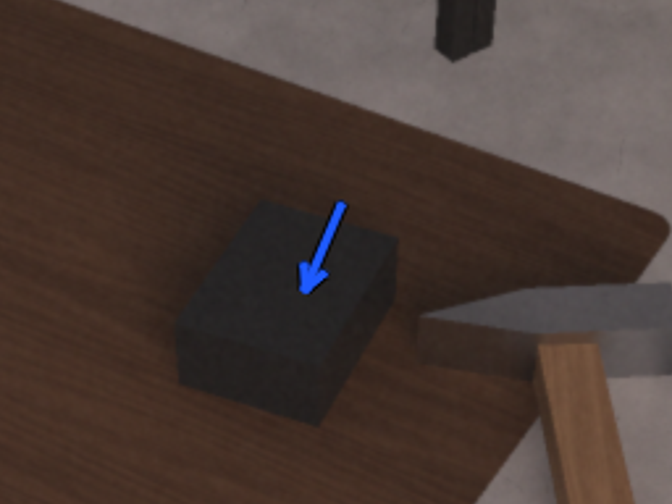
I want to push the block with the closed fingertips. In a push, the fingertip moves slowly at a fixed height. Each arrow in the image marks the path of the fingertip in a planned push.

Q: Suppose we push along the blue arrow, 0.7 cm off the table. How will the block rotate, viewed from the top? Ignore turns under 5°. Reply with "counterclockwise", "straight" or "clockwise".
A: straight
